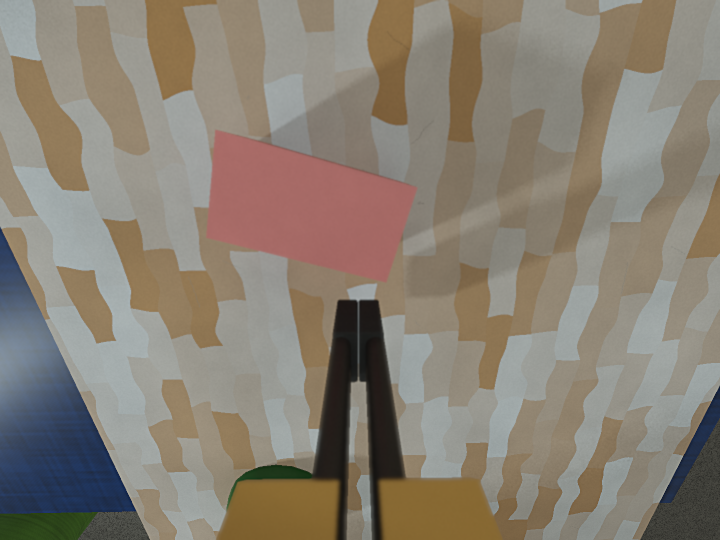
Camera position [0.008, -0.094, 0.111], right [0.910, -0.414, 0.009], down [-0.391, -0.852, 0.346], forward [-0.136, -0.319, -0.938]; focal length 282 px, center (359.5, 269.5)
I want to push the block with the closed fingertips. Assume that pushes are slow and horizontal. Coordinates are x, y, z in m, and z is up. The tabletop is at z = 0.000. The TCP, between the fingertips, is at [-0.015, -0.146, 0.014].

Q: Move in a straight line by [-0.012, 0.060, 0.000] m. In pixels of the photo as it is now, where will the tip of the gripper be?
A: [249, 192]

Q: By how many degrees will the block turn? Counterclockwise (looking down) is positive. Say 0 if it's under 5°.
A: -25
